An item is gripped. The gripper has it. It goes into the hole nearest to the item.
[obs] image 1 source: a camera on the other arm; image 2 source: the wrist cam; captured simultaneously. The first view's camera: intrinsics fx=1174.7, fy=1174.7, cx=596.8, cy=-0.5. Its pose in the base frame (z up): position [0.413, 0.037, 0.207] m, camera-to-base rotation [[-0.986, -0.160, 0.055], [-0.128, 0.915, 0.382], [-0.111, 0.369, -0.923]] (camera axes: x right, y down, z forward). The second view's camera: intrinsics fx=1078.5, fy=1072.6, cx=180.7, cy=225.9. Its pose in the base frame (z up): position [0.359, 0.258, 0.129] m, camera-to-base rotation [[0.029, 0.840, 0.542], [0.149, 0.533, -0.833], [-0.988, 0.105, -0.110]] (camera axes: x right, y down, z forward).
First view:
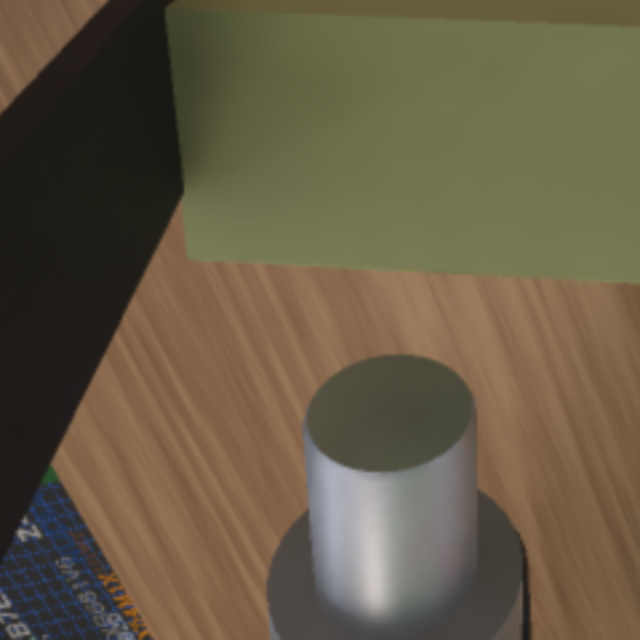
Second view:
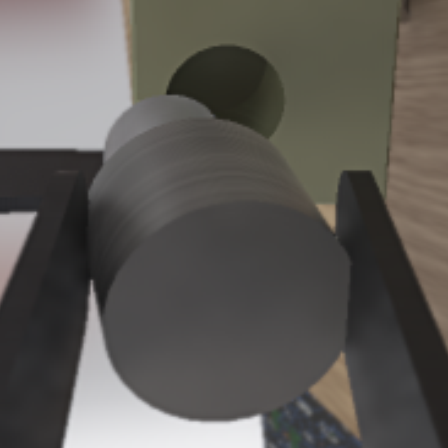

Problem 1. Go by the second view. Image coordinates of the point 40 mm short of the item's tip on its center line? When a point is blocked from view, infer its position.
(222, 292)
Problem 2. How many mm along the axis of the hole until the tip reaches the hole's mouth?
18.0 mm
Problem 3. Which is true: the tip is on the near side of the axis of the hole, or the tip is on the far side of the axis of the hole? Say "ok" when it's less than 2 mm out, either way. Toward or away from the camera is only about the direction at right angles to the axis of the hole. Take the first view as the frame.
near side
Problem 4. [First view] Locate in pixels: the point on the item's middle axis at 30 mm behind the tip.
(398, 615)
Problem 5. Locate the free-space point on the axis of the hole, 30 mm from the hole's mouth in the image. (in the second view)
(245, 177)
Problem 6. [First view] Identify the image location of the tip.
(390, 409)
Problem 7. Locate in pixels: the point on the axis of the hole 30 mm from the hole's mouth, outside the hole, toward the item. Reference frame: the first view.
(421, 443)
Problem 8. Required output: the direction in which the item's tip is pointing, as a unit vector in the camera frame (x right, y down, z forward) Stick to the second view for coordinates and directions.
[-0.17, -0.46, 0.87]
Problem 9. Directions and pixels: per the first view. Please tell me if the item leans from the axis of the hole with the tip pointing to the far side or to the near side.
near side
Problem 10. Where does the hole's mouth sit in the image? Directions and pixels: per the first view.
(413, 204)
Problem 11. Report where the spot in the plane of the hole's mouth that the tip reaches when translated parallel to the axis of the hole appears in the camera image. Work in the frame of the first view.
(384, 252)
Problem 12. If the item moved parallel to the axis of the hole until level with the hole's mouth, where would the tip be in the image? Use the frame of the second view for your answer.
(159, 108)
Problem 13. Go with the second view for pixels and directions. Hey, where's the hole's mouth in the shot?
(224, 103)
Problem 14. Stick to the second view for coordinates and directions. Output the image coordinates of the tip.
(164, 150)
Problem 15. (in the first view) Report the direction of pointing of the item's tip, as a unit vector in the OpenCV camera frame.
[0.04, -0.91, -0.40]
